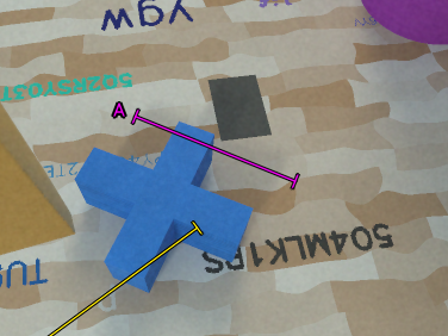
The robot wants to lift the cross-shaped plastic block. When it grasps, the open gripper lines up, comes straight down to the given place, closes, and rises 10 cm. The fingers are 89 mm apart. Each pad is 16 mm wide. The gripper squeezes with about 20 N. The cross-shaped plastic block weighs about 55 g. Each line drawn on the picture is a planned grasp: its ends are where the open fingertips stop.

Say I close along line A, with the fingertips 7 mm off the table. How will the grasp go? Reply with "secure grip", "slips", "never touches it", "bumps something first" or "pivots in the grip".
secure grip
